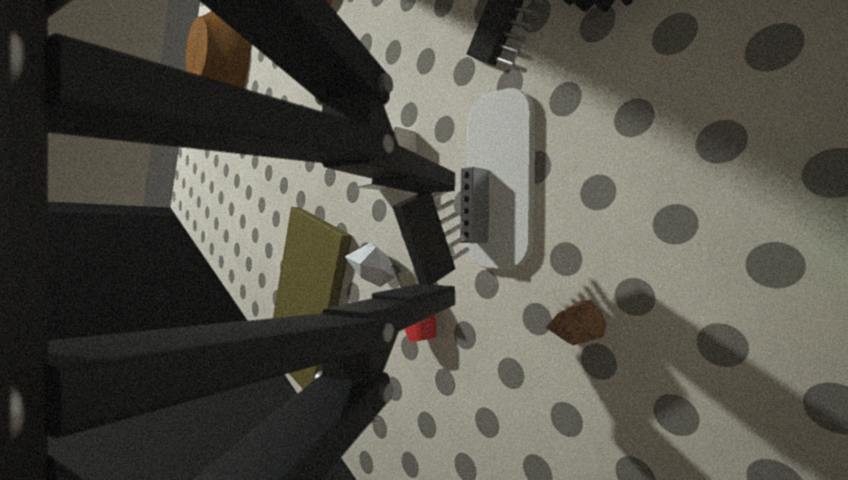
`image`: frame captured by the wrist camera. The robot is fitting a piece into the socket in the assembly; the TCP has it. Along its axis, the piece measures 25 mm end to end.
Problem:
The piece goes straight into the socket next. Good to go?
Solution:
Not yet. Swing the piece's tail end 25 degrees up in the image and 6 degrees toward the camera, pivoting on its leading end. Shift the piece 6 mm up in the image and 7 mm away from the camera. Then slide it straight in.

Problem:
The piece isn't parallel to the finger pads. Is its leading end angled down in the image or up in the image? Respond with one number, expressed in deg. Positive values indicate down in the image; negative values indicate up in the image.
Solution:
-24
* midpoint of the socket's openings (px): (466, 205)
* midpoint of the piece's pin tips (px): (458, 219)
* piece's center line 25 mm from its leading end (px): (411, 246)
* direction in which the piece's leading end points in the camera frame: [0.72, -0.41, 0.55]
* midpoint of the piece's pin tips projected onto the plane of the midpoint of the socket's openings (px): (478, 220)
